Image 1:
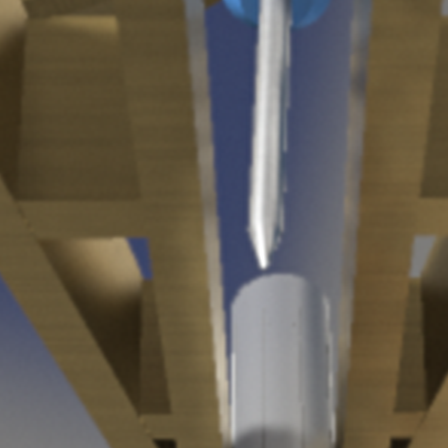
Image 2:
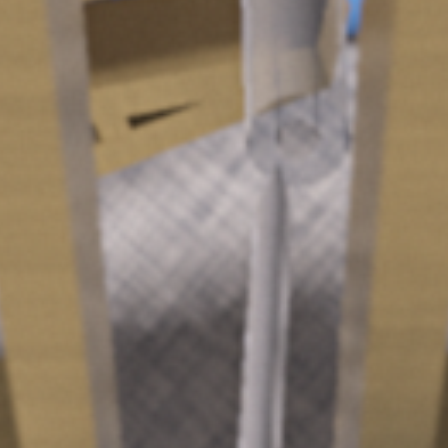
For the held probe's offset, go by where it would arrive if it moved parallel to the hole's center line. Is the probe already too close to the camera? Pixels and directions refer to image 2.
Yes
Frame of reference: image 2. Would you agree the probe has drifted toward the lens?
Yes
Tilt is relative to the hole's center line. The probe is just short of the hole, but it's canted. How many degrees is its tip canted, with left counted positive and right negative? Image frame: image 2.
-4°
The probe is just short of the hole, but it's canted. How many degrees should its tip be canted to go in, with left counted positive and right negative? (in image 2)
+4°
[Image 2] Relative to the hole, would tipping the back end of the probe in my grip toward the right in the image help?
Yes
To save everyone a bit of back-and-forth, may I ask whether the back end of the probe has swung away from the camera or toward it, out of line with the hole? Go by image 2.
Away
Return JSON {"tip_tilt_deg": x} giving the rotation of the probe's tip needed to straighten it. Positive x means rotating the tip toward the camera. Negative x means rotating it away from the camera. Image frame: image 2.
{"tip_tilt_deg": -4}
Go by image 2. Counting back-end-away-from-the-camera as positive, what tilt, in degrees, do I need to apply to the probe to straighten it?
-4 degrees
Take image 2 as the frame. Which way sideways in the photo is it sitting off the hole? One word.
left
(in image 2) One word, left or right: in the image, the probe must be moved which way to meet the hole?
right
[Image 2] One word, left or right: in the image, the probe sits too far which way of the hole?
left
